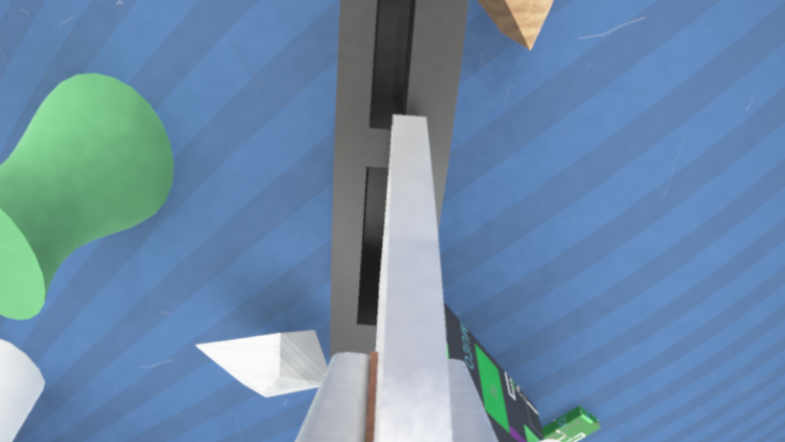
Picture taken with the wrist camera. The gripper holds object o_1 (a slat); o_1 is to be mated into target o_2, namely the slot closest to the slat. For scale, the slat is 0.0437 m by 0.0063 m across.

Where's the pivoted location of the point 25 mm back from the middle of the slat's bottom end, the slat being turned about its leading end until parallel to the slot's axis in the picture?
(401, 282)

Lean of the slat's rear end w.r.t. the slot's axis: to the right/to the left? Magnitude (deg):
0.5 deg left

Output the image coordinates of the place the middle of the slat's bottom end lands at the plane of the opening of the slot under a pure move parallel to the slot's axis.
(400, 203)

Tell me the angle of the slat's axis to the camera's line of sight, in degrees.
35.8

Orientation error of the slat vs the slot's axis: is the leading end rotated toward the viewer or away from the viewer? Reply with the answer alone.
toward

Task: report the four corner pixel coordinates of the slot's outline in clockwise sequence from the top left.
(366, 166), (400, 168), (384, 326), (356, 324)

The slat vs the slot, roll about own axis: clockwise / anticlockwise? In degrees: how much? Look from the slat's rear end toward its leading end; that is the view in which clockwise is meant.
0.6 deg anticlockwise

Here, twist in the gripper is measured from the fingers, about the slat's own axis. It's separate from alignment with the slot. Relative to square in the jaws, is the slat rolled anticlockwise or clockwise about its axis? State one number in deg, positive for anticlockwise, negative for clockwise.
0.6

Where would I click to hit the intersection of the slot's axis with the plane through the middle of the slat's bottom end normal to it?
(375, 261)

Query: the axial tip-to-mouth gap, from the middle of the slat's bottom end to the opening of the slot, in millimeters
3

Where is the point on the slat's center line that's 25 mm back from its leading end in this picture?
(399, 294)

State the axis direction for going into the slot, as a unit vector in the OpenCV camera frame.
[0.05, -0.48, 0.87]

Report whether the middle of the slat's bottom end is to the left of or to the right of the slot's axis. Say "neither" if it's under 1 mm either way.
right

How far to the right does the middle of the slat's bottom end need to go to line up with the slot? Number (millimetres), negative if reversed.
-5

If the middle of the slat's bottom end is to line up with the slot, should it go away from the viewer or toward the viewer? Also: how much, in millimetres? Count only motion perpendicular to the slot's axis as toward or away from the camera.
14 mm away

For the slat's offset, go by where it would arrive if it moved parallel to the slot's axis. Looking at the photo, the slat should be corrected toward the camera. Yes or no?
No

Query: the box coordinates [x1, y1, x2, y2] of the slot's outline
[356, 166, 400, 326]

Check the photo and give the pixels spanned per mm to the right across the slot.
4.3
